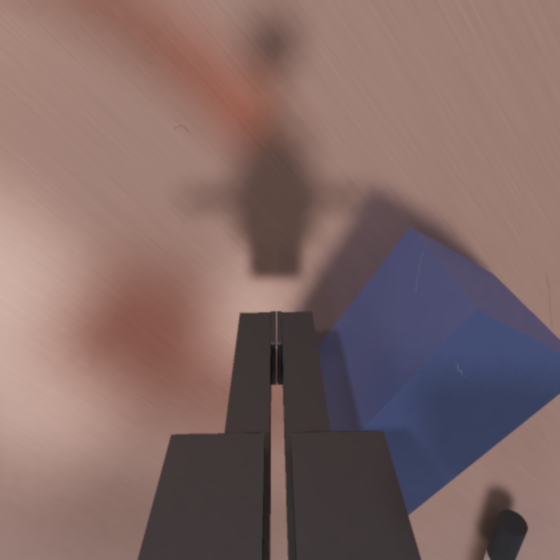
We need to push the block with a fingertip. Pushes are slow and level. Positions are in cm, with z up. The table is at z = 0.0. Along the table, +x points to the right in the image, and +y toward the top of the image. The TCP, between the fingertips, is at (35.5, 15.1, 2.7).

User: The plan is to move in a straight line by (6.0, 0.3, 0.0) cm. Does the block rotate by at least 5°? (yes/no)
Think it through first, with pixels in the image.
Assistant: The push goes from (276, 331) to (441, 322).
In the image, it goes mostly right.
The center of mass is at (398, 381). Projected to the push's height, it's at (397, 377).
The push's line passes above the center of mass.
Pushing right, above the center of mass, turns it clockwise.
Answer: yes
